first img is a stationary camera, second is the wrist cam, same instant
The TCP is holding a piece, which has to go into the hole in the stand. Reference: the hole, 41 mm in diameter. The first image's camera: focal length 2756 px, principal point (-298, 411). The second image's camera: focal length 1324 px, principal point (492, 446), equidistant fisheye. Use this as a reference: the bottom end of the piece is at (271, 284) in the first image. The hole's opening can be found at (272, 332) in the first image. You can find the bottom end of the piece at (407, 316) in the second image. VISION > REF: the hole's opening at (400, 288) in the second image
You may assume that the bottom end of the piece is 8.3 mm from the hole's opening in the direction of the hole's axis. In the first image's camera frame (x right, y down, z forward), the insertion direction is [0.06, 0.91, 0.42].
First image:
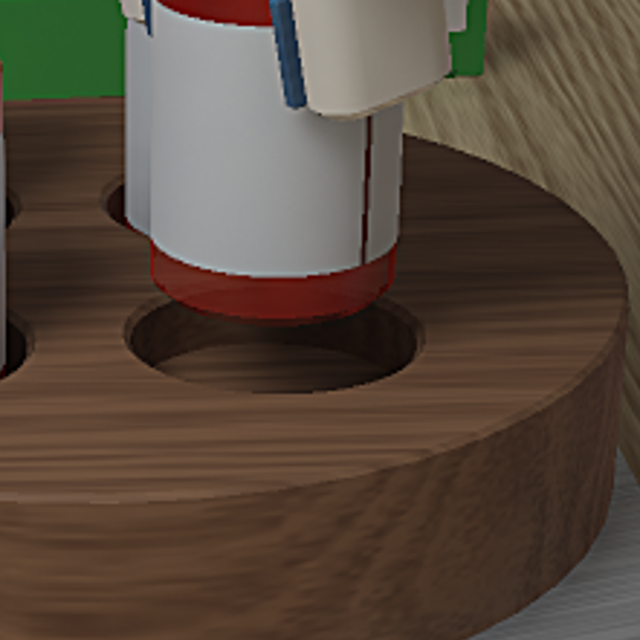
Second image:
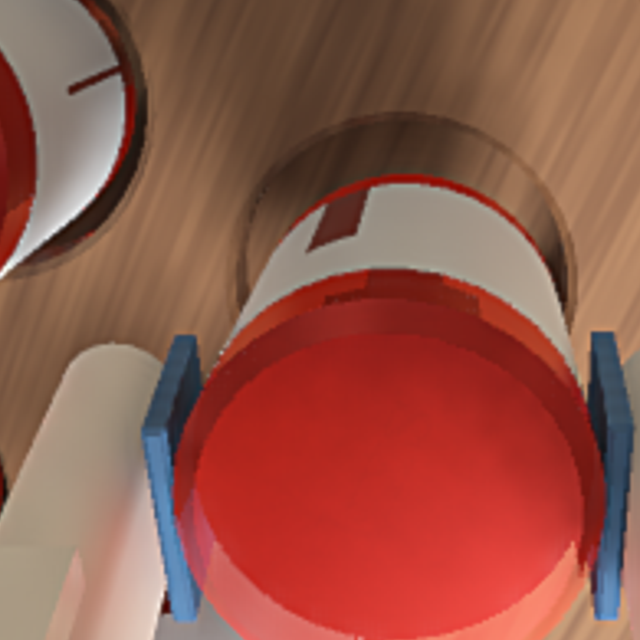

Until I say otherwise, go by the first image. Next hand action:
It's lined up and straight, so push it straight in.
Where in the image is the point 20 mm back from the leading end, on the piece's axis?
(275, 152)
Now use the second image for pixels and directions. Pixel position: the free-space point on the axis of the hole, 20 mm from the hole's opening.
(393, 337)
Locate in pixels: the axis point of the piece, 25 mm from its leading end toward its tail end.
(400, 390)
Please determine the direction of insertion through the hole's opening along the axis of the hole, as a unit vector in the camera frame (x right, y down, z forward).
[-0.03, -0.38, 0.93]
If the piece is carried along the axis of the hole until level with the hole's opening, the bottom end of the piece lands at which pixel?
(410, 297)
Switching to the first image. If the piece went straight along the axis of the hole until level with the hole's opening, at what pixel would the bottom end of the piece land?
(269, 337)
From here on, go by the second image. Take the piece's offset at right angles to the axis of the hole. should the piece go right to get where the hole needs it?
no
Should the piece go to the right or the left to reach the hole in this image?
The left
